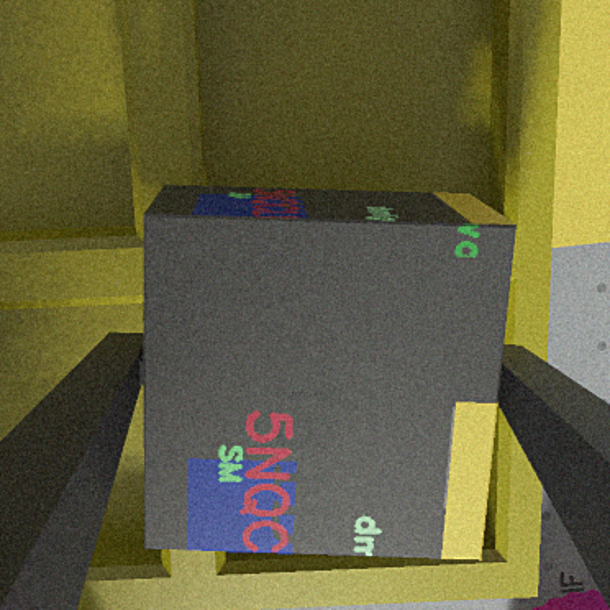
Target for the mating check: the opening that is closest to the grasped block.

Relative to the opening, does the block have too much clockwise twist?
Yes.

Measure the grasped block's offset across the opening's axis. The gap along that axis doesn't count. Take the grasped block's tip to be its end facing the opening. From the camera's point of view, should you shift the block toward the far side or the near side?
The far side

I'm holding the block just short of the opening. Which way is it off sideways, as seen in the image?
Left.
